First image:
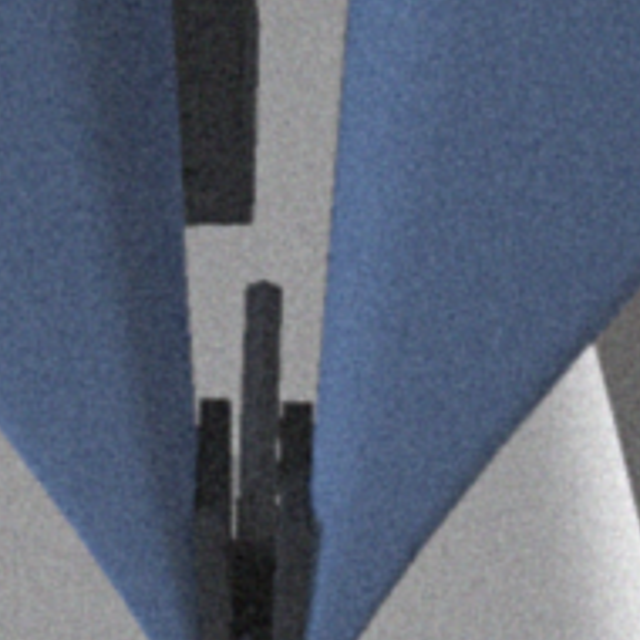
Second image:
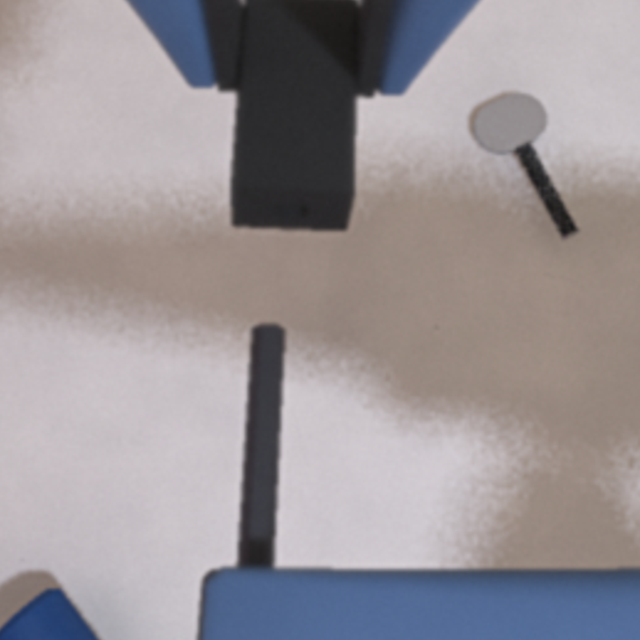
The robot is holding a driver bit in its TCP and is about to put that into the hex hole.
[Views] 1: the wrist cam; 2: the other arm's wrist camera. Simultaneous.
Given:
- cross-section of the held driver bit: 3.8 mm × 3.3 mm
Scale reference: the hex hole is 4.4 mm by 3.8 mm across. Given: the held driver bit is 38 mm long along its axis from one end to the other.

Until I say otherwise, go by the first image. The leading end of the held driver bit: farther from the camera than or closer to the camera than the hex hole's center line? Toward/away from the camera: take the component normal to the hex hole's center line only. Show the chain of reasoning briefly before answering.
The first image: tip at [264, 290], hex hole at [179, 179]
The second image: tip at [268, 327], hex hole at [291, 210]
Let g be the gap along the axis, d the offset away from the first image's camera, and s the offset to the right in the first image
s ≈ 7.8 mm
In the first image it looks 8.6 mm out along the axis: 0.77 g + 0.64 d - 0.02 s = 8.6
In the second image it looks -1.9 mm across the axis (right is positive): -0.99 d - 0.15 s = -1.9
Solving: g = 10.8 mm, d = 0.7 mm
Final answer: Farther
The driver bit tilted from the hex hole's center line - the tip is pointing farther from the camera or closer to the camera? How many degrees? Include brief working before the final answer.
If it were straight, the driver bit would be seen about 54° from end-on
It's seen about 54° from end-on
Its back end leans 54 - 54 = 0°
Final answer: 0°
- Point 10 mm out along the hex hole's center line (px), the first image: [174, 272]
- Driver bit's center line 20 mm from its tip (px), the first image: [257, 492]
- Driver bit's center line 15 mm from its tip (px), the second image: [260, 470]
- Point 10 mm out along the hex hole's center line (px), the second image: [287, 301]
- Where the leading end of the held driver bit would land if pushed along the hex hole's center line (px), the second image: [273, 233]
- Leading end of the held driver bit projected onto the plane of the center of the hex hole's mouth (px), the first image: [266, 191]
